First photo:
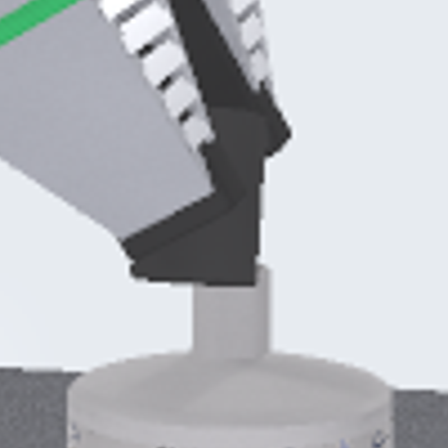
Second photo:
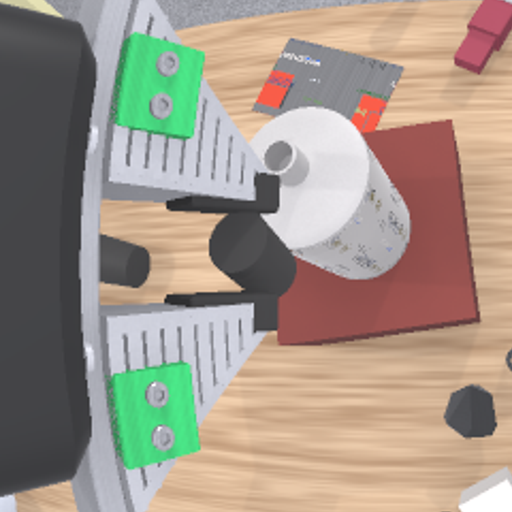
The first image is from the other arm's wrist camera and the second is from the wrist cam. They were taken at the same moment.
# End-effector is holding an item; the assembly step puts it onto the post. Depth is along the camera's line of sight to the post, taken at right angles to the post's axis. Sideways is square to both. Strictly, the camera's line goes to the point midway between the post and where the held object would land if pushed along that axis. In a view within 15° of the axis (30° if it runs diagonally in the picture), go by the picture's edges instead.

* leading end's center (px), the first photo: (193, 282)
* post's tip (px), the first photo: (231, 268)
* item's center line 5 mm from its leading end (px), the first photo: (196, 241)
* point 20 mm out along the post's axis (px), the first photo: (232, 122)
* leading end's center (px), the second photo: (270, 272)
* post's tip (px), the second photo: (278, 156)
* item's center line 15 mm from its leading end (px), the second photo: (246, 249)
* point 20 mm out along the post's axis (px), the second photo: (248, 129)
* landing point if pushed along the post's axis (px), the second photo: (275, 274)
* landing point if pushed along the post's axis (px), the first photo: (193, 311)
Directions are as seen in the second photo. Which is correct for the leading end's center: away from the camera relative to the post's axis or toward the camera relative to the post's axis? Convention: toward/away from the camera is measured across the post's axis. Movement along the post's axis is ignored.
toward
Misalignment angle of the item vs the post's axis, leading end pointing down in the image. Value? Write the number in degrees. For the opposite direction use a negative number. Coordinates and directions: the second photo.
12
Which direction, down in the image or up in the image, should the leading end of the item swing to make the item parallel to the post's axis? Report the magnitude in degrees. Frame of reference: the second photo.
12° up
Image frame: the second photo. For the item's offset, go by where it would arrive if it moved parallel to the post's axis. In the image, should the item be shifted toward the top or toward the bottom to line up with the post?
Toward the top
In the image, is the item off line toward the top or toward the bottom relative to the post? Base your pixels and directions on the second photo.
Toward the bottom
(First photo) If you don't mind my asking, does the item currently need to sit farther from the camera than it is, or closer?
farther
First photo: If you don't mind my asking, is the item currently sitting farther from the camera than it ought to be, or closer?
closer
